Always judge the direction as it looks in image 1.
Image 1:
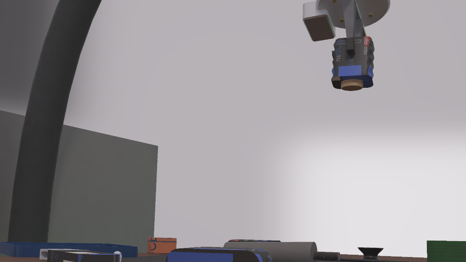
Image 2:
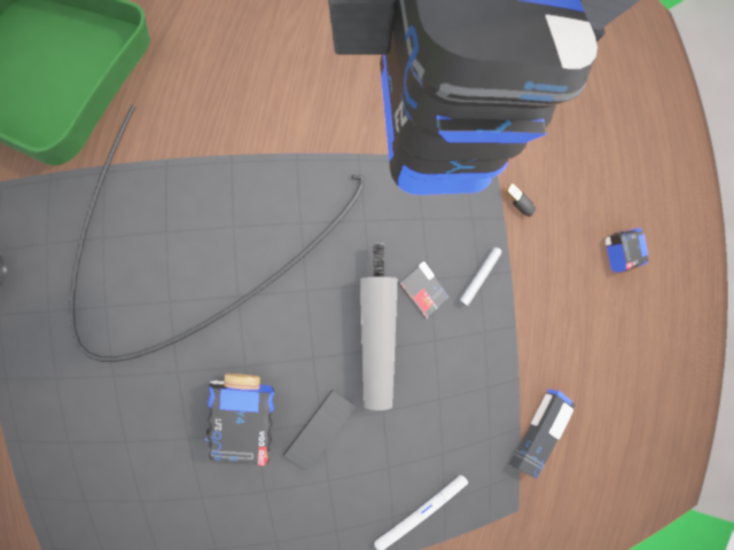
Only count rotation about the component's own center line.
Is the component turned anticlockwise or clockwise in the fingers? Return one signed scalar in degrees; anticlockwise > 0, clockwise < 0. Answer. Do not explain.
-4
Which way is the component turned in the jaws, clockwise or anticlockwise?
Clockwise
